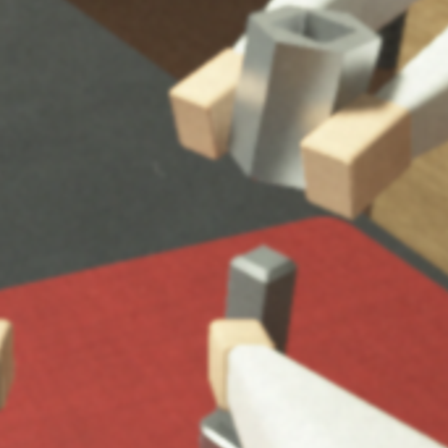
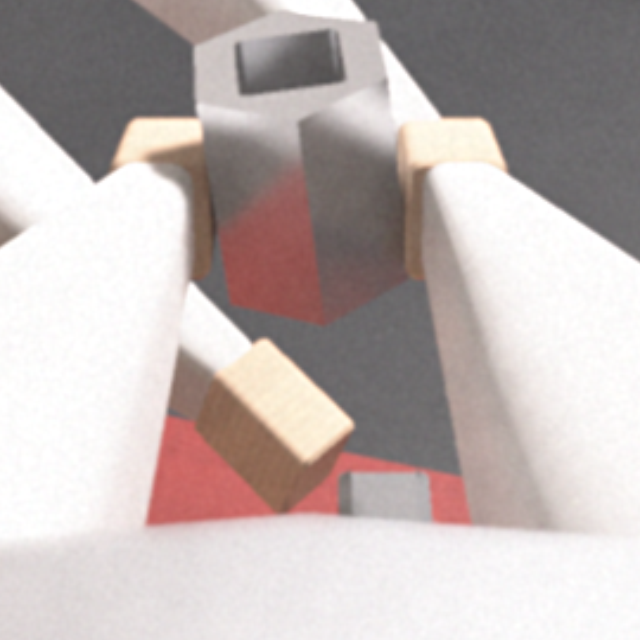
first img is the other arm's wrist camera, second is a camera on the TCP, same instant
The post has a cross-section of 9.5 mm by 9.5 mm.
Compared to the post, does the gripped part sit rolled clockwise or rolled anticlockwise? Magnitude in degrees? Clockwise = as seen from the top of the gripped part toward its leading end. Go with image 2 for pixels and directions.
4.7 deg anticlockwise
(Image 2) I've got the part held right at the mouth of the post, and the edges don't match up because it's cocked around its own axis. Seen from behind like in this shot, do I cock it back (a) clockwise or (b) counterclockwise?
a
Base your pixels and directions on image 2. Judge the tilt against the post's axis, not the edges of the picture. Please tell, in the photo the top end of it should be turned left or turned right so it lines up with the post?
right
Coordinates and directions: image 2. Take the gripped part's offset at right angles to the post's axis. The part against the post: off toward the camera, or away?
away
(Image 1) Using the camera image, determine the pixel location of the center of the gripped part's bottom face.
(284, 160)
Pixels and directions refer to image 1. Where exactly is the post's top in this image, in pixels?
(264, 258)
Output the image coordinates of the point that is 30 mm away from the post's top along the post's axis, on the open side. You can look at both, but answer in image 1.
(282, 109)
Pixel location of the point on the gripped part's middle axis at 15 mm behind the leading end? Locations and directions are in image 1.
(303, 76)
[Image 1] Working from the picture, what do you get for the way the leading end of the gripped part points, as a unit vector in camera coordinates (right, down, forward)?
[-0.08, 0.82, 0.56]
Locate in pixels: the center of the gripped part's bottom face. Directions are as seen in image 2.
(316, 261)
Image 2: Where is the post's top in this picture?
(385, 498)
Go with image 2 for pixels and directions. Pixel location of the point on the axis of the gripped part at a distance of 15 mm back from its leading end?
(298, 135)
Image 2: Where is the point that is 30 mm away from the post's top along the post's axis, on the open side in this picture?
(392, 265)
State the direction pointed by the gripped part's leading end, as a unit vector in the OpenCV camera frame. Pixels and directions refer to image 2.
[0.11, 0.88, 0.47]
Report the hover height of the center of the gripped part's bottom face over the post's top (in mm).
24.8
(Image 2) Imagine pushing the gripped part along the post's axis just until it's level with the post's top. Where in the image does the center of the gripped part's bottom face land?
(315, 447)
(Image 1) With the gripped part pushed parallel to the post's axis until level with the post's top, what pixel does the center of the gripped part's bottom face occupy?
(269, 286)
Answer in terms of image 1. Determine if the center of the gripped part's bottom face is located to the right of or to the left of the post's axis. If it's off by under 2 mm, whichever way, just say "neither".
neither
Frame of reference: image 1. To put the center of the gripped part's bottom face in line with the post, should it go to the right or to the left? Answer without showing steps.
left
